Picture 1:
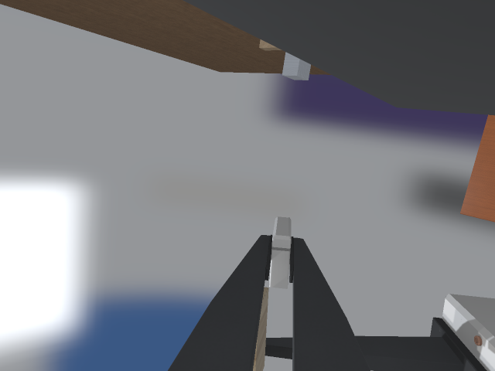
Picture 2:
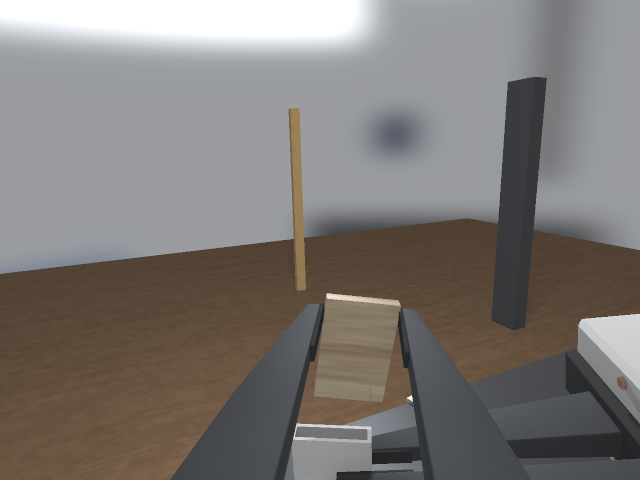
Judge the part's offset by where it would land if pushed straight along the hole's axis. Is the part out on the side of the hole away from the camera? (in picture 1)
No
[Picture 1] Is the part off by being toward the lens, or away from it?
Toward the lens, 6.5 mm.
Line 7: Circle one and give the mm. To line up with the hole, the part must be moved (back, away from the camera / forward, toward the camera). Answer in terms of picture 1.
Back, away from the camera, 6.5 mm
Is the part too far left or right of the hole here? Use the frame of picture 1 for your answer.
left
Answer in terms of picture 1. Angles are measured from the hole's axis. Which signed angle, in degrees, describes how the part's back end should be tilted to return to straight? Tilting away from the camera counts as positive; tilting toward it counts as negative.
+9°
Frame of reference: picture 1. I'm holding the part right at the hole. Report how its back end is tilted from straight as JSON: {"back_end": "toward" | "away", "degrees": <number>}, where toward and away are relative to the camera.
{"back_end": "toward", "degrees": 9}
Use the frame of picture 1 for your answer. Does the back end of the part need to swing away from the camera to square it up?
Yes
